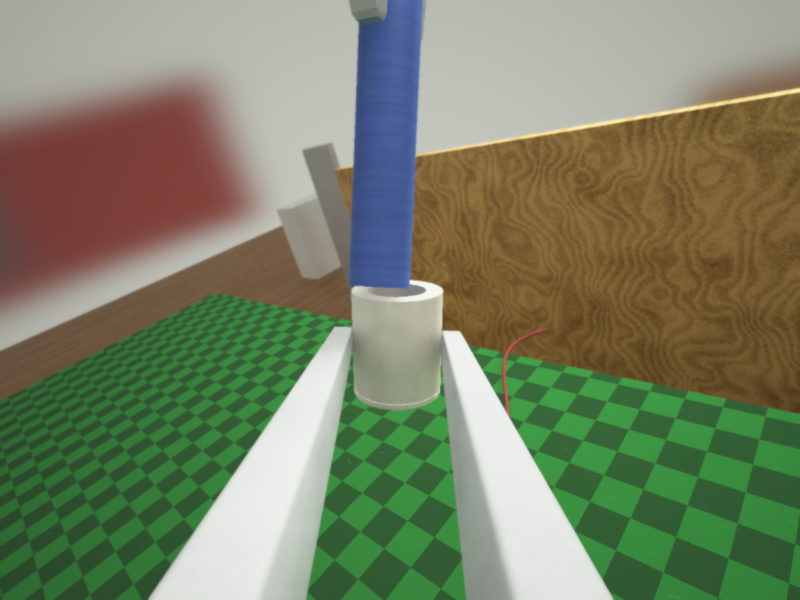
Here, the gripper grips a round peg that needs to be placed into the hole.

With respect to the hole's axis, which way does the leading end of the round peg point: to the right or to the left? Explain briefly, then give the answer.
Leading end at x=379, y=286
50 mm back along its center line: x=385, y=138
If it were straight, that would be at x=377, y=131
The difference has a component of 7.5 px to the right
At about 3.07 px/mm, that's 7.5 / 3.07 = 2.4 mm
Its rear end leans asin(2.4 / 50) = 3° that way, so its leading end points to the left
So: left

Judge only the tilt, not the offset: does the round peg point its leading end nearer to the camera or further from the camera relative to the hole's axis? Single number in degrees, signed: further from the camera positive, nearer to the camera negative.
-12

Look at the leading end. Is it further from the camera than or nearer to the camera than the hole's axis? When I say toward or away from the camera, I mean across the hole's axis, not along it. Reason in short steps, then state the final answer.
Leading end at x=379, y=286, hole at x=397, y=289
Gap along the axis ≈ 2.3 mm
Pushed straight in, it lands at x=379, y=293
Its miss has a component of 3.3 px nearer to the camera
Scale that way ≈ 0.68 px/mm
Offset = 3.3 / 0.68 = 4.9 mm
So: nearer

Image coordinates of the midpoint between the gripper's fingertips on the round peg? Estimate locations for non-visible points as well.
x=390, y=33

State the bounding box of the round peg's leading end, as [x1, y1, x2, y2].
[348, 285, 409, 288]

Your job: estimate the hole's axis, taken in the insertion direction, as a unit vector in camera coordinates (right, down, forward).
[0.00, 0.97, 0.26]
